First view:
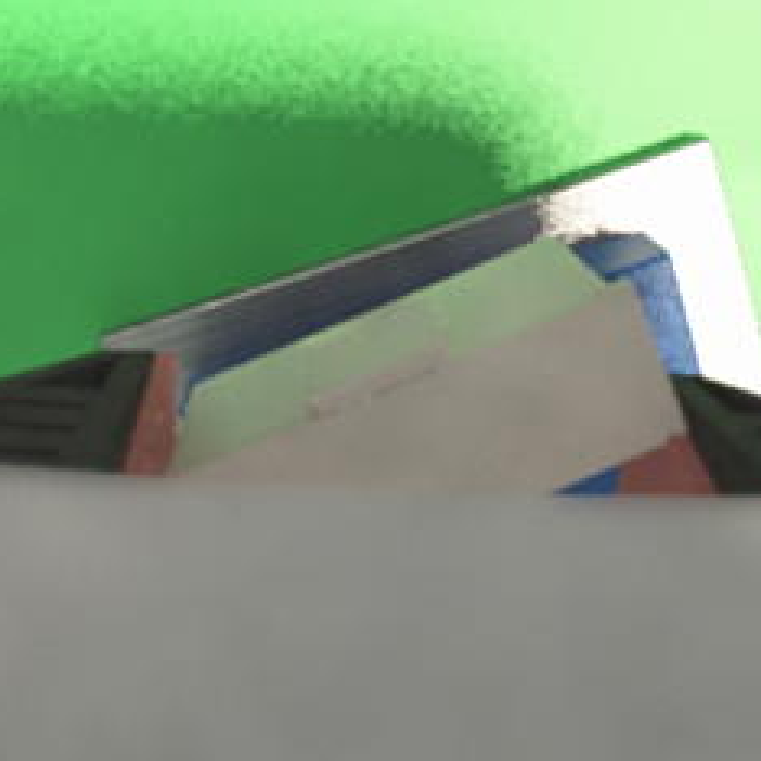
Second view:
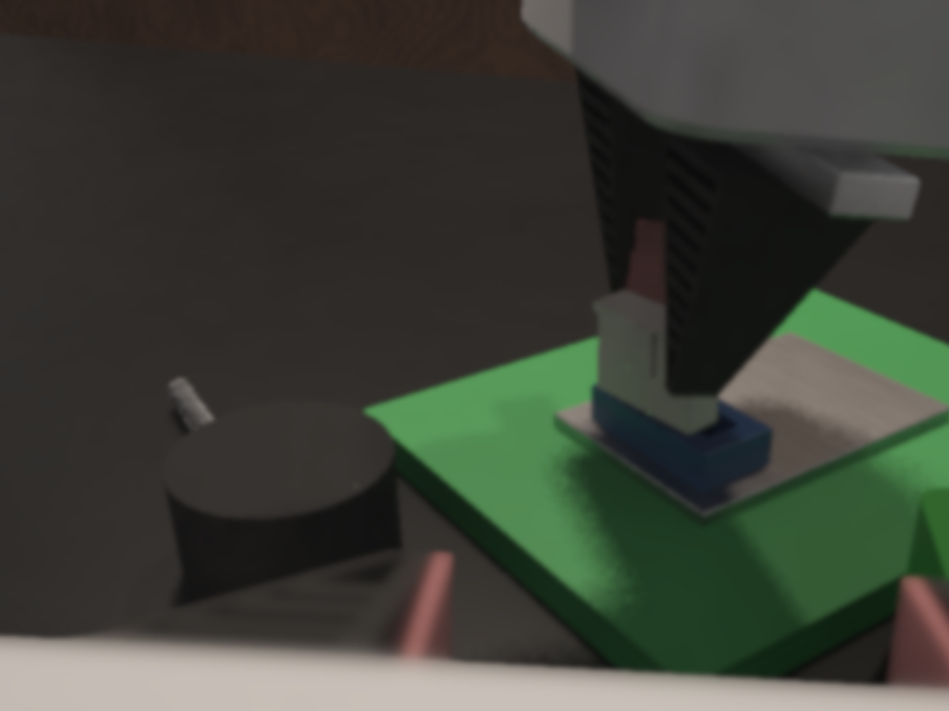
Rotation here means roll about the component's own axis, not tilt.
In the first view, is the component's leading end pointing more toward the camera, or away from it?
away
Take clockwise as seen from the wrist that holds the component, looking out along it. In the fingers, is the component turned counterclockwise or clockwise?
counterclockwise
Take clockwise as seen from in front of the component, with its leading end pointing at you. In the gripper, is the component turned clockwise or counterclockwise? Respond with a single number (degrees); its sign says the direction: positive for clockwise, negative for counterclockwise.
26
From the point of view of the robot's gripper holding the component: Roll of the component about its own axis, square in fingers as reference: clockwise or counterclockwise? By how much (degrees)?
26 deg counterclockwise
